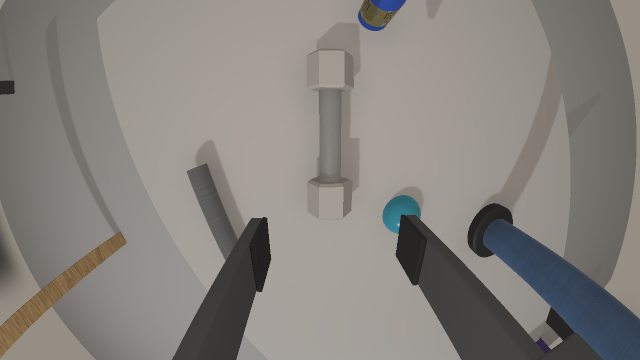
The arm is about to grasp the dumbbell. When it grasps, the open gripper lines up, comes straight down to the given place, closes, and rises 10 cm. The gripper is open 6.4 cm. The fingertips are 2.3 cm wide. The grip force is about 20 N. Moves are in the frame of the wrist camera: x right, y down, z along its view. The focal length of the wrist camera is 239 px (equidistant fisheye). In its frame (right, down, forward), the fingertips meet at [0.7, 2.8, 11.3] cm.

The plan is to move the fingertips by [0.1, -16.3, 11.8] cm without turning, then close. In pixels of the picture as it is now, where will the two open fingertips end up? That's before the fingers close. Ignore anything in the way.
[298, 54] and [357, 55]

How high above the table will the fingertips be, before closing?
2.9 cm

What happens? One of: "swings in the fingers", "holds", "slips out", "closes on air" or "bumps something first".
slips out
